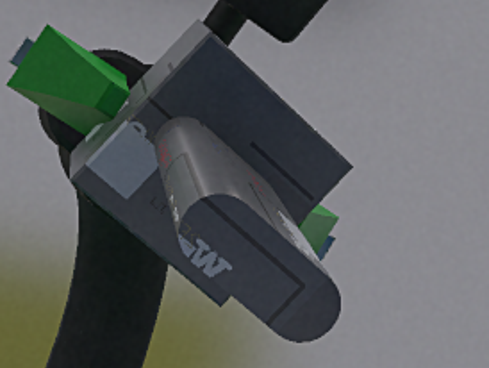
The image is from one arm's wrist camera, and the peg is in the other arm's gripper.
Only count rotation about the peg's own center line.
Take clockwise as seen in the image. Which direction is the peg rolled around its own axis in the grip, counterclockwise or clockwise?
clockwise
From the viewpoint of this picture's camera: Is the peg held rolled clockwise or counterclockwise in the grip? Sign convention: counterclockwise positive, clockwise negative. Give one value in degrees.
-9
